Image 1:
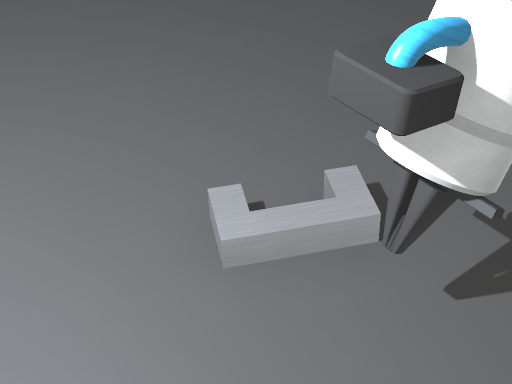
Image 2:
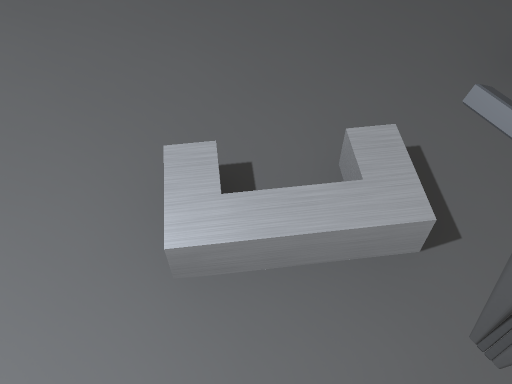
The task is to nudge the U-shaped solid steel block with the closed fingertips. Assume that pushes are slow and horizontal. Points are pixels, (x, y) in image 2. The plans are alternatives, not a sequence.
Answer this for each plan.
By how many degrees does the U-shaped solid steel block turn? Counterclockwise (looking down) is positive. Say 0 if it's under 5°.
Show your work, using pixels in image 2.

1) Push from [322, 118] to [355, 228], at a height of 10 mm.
Center of mass: [292, 207]
Looking along the push, its line passes 24 mm left of the center of mass.
Pushing on the left turns it clockwise.
Answer: -37

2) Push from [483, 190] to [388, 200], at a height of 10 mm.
Center of mass: [292, 207]
The line of the push goes through the center of mass.
That leaves almost no lever to turn it.
Answer: 0
